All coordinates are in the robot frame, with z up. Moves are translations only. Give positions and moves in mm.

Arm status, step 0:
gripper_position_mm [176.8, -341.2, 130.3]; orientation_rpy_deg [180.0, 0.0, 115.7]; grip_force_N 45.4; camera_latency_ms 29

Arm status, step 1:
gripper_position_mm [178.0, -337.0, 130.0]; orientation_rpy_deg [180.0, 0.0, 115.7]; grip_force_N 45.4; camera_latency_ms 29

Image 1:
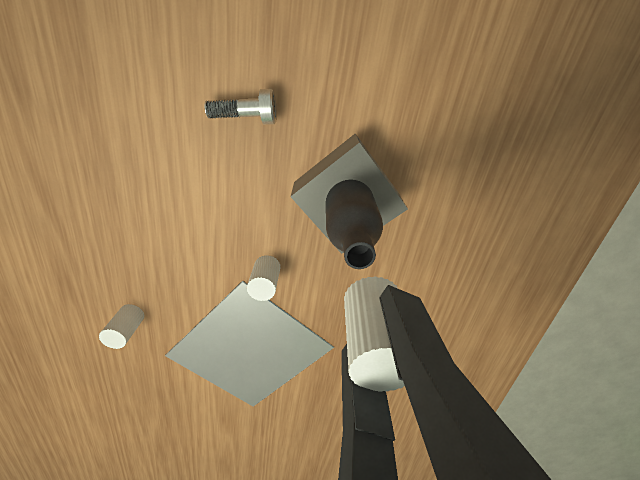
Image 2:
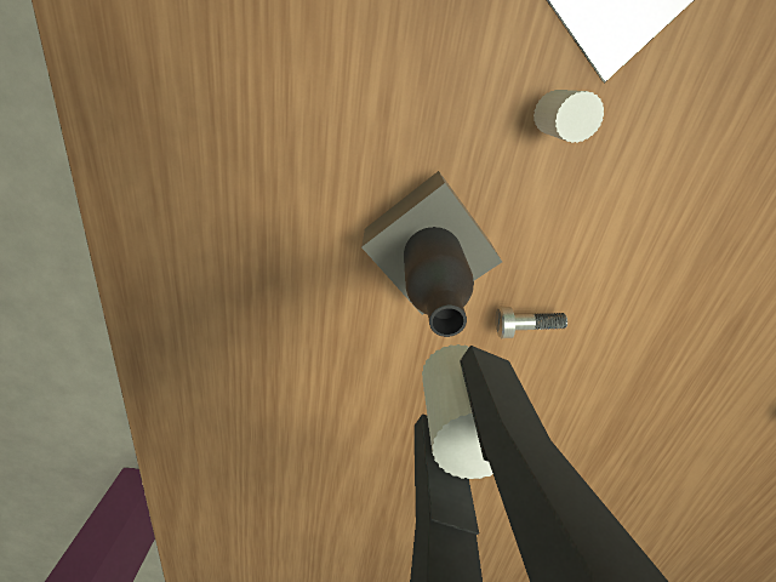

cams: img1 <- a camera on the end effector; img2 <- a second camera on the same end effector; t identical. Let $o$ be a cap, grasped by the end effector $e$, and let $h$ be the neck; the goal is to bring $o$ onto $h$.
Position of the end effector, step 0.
[176.8, -341.2, 130.3]

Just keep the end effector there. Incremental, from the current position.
[0.0, 0.0, 0.0]

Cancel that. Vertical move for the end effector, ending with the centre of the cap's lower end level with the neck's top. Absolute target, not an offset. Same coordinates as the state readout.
[178.0, -337.0, 101.5]
